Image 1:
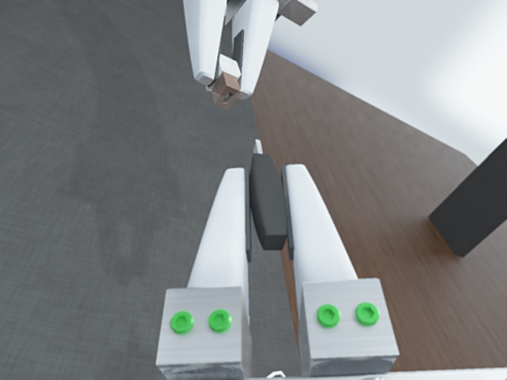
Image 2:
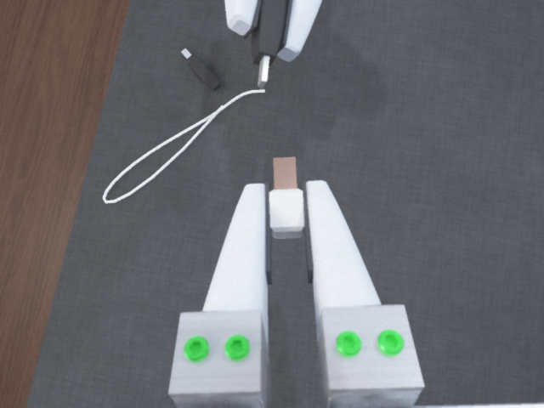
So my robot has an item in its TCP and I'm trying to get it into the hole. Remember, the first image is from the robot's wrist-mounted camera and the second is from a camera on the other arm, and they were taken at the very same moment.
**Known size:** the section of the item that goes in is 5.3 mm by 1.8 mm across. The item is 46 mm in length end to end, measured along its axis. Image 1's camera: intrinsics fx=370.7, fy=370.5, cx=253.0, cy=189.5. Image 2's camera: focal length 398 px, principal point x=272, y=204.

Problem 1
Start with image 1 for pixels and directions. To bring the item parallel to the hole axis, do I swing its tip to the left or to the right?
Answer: Left
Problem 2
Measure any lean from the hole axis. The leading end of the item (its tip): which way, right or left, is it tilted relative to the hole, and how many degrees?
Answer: Right, 5°
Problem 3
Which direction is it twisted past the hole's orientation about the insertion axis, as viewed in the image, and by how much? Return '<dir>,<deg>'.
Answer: counterclockwise,24
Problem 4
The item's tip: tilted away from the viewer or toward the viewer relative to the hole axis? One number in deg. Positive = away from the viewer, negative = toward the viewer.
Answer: 5
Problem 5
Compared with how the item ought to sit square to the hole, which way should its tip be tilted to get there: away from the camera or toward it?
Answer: Toward it
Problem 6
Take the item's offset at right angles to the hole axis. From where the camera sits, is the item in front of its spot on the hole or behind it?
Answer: behind
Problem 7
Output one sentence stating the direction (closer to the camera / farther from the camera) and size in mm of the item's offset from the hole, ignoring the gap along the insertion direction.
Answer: The item is 3 mm farther from the camera.
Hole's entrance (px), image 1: x=227, y=98
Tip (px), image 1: x=256, y=144
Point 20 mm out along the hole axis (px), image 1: x=235, y=128
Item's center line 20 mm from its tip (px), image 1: x=263, y=181
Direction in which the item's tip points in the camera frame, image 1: [-0.11, -0.71, 0.70]
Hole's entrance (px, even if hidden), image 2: x=284, y=163
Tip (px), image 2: x=262, y=84
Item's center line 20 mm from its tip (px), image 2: x=266, y=35
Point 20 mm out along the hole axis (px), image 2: x=282, y=109
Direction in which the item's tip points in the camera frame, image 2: [-0.08, 0.96, -0.26]
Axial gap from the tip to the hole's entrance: 29 mm
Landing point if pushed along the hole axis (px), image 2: x=264, y=162
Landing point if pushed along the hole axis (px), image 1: x=242, y=100
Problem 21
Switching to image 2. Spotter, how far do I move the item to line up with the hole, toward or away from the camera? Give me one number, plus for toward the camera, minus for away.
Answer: -2 mm
